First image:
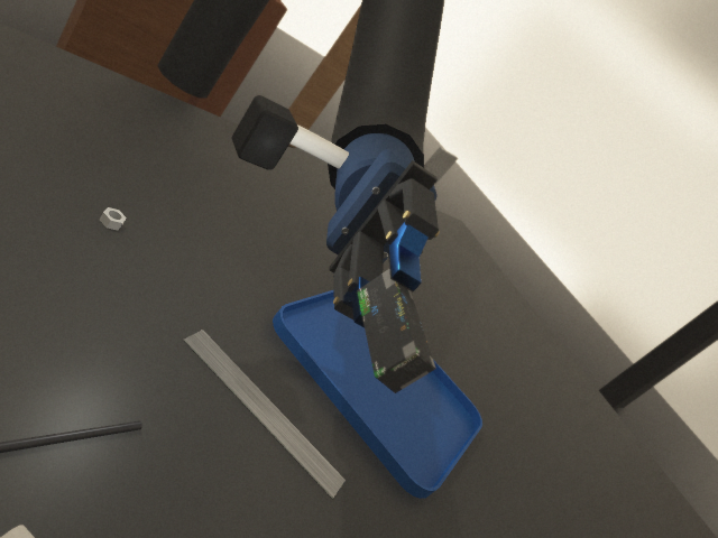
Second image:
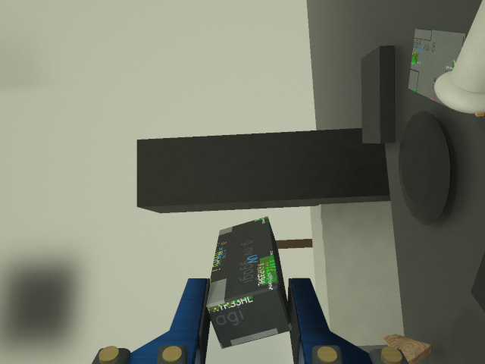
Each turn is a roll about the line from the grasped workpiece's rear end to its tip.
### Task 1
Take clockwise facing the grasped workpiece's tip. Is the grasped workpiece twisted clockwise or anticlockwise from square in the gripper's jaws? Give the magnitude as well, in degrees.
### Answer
clockwise, 17°
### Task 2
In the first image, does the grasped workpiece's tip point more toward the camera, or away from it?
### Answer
toward
